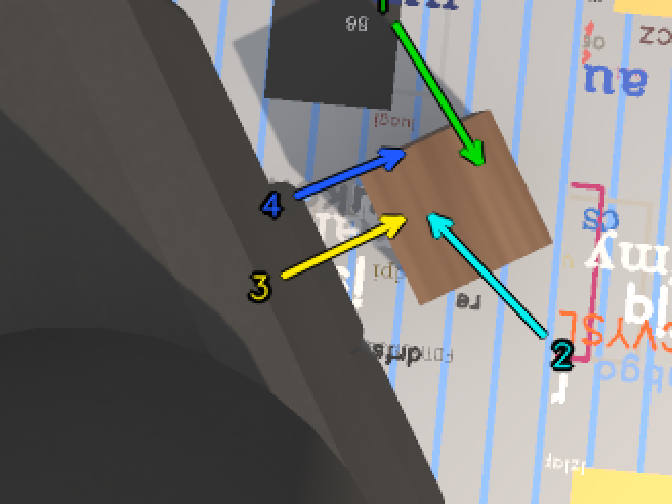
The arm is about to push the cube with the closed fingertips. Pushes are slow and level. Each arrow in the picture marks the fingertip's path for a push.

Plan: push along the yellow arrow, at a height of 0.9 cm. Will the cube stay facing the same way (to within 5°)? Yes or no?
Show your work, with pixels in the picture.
The push goes from (284, 275) to (401, 219).
In the picture, it goes mostly right.
The center of mass is at (447, 201).
The push's line passes through the center of mass.
Pushing right, through the center of mass, slides it with almost no turn.
Answer: Yes
